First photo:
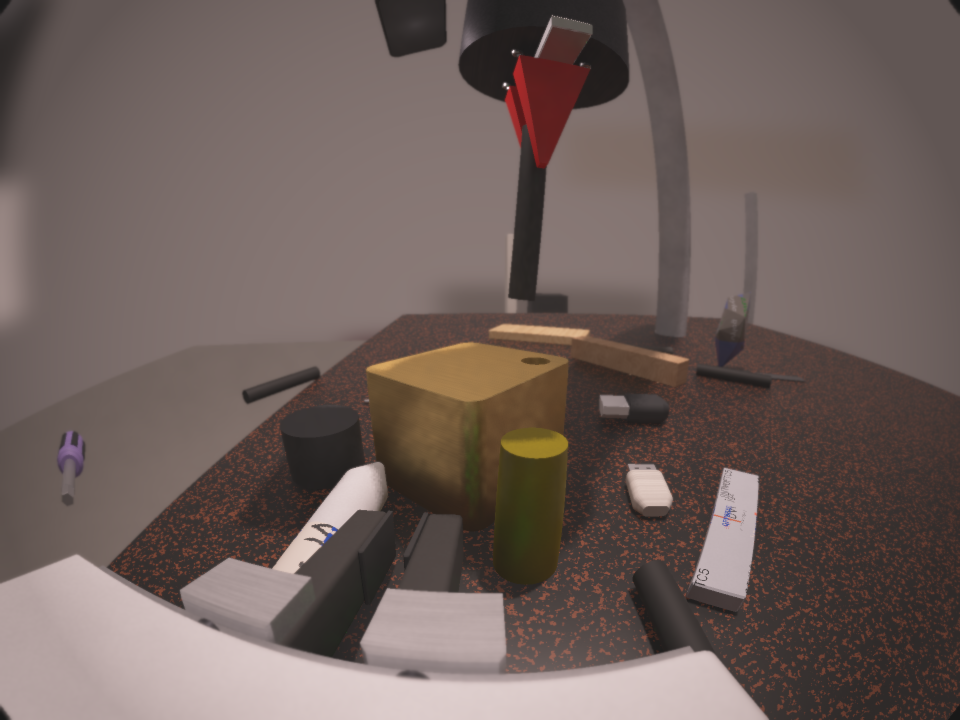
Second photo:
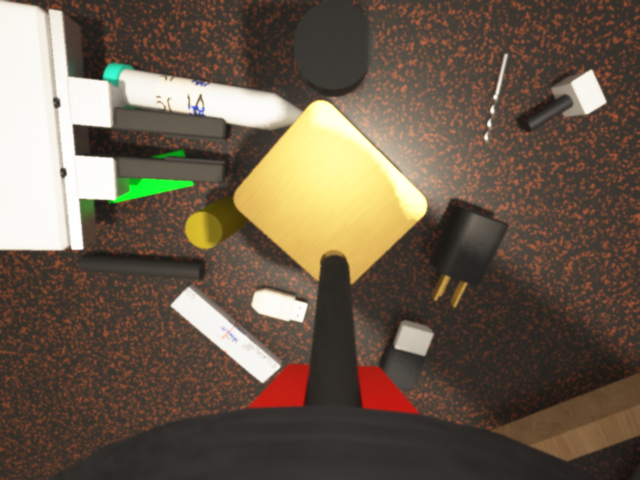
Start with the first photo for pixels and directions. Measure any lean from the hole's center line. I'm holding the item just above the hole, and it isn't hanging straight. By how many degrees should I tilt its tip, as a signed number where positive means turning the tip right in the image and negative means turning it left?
5°
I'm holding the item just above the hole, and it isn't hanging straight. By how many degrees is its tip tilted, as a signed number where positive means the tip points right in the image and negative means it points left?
-5°
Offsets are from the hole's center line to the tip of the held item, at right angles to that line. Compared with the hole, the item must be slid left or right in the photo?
Right
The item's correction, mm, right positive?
7 mm
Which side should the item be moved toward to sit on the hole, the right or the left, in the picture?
right
